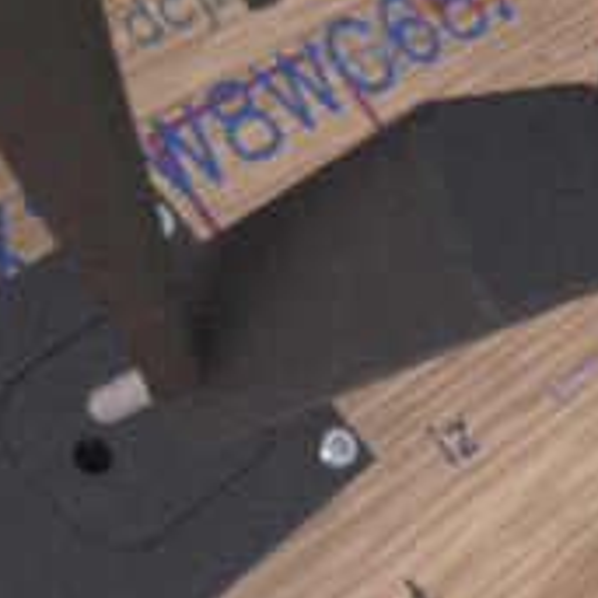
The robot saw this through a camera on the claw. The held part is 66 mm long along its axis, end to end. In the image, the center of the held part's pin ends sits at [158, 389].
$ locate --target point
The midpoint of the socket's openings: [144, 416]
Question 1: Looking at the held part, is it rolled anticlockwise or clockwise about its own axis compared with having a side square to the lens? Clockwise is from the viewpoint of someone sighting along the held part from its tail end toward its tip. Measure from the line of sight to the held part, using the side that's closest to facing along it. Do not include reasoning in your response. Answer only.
Clockwise
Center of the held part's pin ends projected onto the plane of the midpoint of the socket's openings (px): [137, 419]
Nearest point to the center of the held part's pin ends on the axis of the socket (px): [166, 386]
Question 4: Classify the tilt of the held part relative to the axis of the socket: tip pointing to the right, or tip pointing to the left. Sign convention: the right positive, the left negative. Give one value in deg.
-20
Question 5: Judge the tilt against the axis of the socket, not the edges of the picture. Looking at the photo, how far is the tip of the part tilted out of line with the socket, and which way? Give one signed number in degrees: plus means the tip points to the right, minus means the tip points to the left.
-20°
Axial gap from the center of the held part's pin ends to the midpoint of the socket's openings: 14 mm
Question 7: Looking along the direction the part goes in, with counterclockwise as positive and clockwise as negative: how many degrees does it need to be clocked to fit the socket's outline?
15°
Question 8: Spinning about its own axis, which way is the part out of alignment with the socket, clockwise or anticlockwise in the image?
It's out clockwise.
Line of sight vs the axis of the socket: 21 degrees
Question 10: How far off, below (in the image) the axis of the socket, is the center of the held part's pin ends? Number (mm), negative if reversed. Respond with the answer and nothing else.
1
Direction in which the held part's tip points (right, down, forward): [-0.67, 0.15, 0.72]
